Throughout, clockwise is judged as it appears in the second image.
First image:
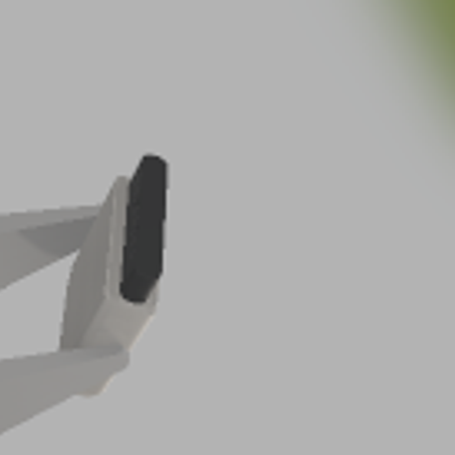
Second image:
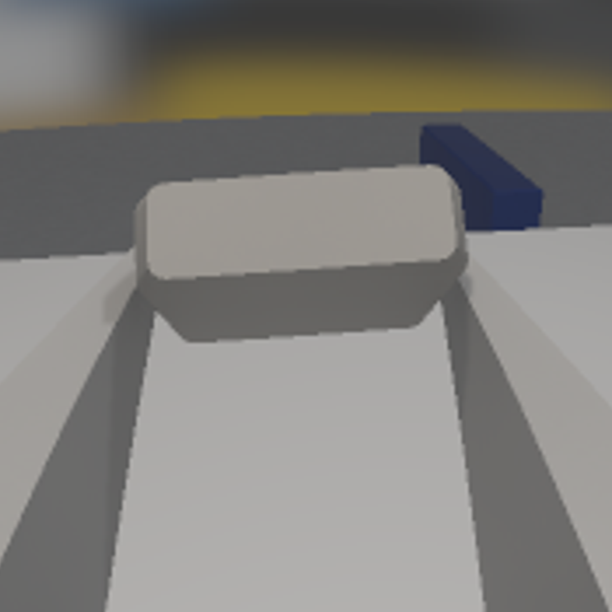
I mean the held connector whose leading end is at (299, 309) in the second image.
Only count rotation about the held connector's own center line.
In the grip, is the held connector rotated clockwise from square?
no

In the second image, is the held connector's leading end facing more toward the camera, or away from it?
away

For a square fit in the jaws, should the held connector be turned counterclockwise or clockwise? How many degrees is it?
5° clockwise
